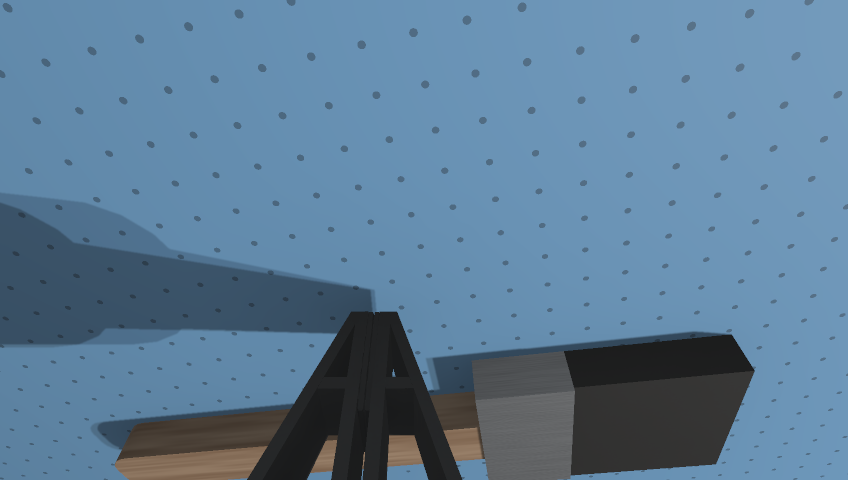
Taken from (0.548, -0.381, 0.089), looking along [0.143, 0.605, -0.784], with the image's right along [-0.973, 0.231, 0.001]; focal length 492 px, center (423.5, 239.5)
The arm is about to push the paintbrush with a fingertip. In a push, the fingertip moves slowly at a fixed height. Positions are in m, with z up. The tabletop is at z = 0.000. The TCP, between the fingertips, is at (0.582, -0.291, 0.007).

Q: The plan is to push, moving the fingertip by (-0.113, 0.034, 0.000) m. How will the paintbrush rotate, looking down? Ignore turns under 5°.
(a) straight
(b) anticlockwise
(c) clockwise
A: a

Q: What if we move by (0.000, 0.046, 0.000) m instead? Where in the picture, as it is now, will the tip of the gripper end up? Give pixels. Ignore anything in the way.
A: (419, 431)
